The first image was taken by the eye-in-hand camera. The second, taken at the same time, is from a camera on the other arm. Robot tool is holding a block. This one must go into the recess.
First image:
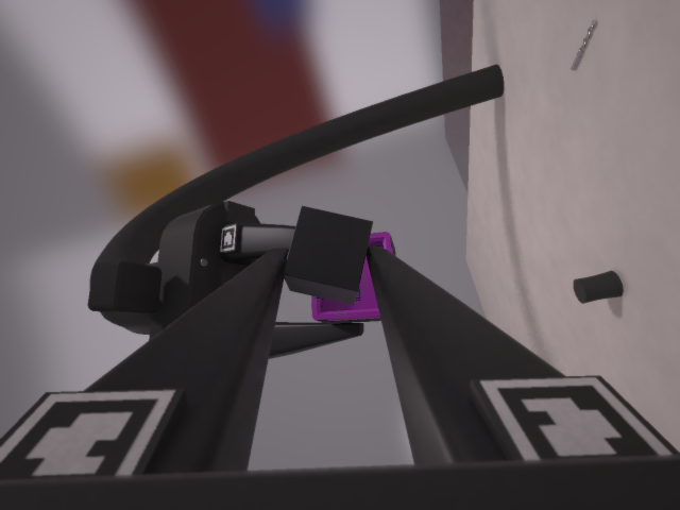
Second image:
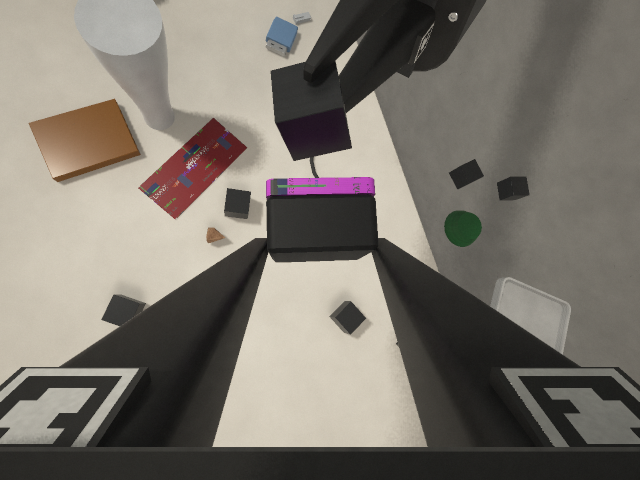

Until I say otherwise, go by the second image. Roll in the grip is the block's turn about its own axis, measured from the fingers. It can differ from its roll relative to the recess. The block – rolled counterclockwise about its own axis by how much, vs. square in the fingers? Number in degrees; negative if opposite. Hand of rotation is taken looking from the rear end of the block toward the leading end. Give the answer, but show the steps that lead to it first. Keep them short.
Across its leading end, its midline runs from (285,144) to (348,129)
Square in the fingers, that would run from (283,138) to (348,134)
So it's rolled about 14° clockwise
So: -14
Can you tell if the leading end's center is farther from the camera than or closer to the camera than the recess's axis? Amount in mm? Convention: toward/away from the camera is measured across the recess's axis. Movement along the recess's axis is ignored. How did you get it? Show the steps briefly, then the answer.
The second image: leading end at (316,136), recess at (317,192)
The first image: leading end at (329,267), recess at (351,275)
Let g be the gap along the axis, d the offset away from the second image's camera, and s the offset to the right in the second image
s ≈ 0.5 mm
In the second image it looks 20.3 mm out along the axis: 0.96 g - 0.27 d = 20.3
In the first image it looks 3.5 mm across the axis (down is positive): -0.68 d + 0.74 s = 3.5
Solving: g = 19.9 mm, d = -4.6 mm
So: Closer, 4.6 mm
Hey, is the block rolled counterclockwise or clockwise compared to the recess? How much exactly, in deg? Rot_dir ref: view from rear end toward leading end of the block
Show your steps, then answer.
Across its leading end, its midline runs from (285,144) to (348,129)
Matched to the recess, that would run from (283,138) to (348,135)
So it's rolled about 15° clockwise
So: Clockwise, 15°
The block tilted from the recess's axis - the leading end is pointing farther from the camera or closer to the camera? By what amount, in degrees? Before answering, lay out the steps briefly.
Leading end at (316,136)
20 mm back along its center line: (310,94)
If it were straight, that would be at (314,86)
The difference has a component of 6.9 px farther from the camera
At about 1.46 px/mm, that's 6.9 / 1.46 = 4.7 mm
Its rear end leans asin(4.7 / 20) = 14° that way, so its leading end points closer to the camera
So: Closer, 14°
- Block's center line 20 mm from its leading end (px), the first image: (328,251)
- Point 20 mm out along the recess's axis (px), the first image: (341,266)
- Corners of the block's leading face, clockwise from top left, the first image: (306,231), (366,245), (353,305), (289,291)
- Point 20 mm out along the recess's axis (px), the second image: (315,141)
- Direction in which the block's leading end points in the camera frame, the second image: [0.11, 0.92, -0.38]
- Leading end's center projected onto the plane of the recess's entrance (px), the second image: (318,189)
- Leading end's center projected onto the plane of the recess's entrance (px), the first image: (340,276)
